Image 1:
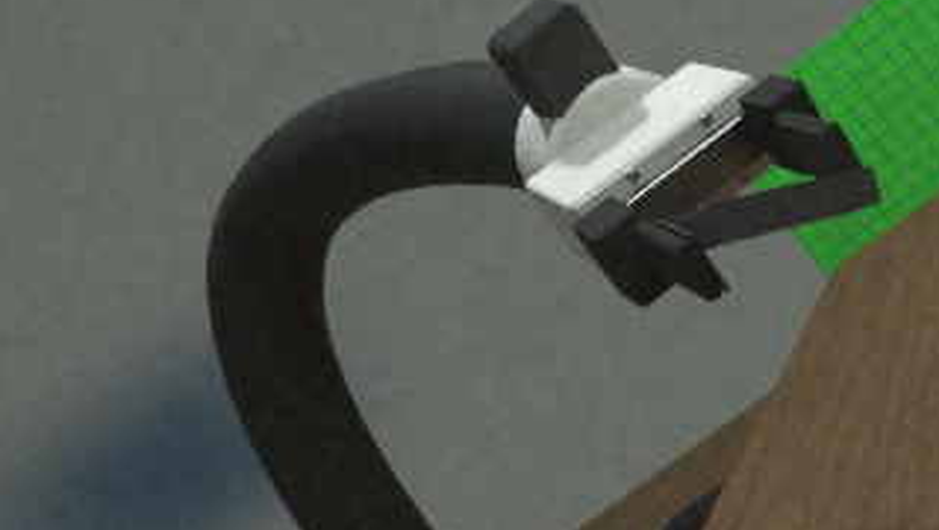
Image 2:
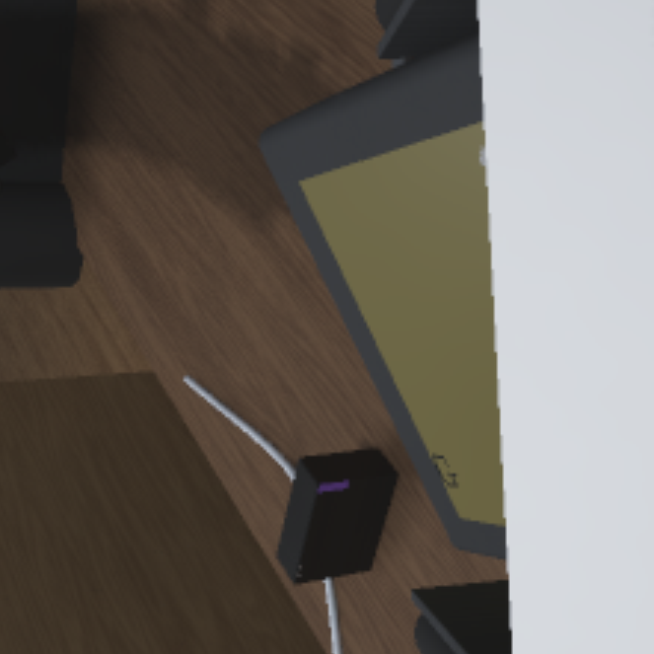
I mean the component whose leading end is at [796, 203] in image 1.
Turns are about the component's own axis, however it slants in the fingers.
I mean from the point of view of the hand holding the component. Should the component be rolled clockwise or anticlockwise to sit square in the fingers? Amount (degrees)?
25° clockwise
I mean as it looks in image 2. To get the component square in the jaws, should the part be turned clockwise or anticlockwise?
clockwise
